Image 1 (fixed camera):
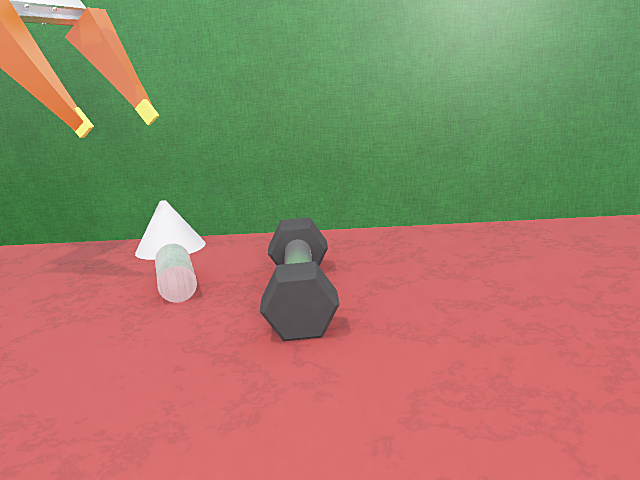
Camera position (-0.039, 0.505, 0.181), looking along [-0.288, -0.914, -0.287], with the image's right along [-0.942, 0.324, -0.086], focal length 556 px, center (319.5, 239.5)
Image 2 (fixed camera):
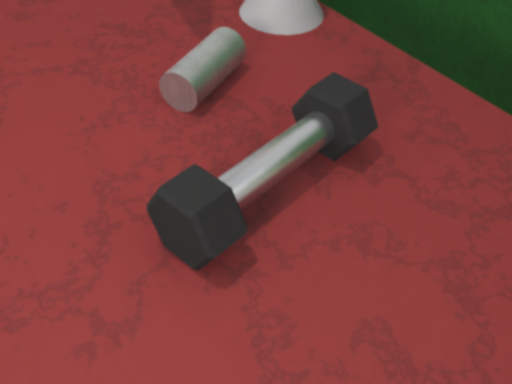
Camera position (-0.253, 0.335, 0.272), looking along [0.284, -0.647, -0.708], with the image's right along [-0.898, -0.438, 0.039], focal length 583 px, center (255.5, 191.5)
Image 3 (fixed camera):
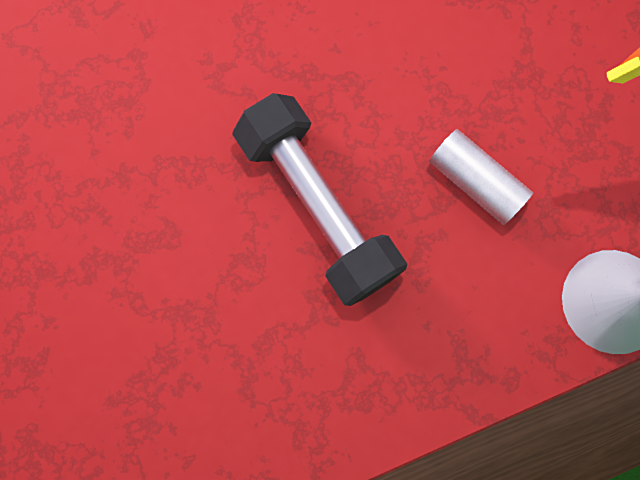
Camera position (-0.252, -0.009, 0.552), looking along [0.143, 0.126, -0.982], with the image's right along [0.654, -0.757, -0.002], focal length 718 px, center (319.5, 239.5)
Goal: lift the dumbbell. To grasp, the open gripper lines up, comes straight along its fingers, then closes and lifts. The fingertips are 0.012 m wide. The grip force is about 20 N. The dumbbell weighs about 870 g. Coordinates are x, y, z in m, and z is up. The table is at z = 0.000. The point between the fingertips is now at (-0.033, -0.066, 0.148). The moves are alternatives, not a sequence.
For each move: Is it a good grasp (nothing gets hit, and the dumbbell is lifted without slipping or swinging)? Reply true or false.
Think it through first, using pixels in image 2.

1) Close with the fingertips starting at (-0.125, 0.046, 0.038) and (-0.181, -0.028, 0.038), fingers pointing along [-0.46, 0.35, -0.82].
Open fingertips: (259, 103) and (374, 72)
Their height above the table: 0.038 m
Way in: clear.
The fingers overlap it by 0.008 m from their tips.
They meet a corner or a slope.
That's too steep for friction to hold.
Answer: false

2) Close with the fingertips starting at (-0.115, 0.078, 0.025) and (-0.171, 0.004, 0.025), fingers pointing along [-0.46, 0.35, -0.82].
Open fingertips: (223, 141) and (343, 106)
Their height above the table: 0.025 m
Way in: a finger hits the dumbbell at (343, 78).
Answer: false
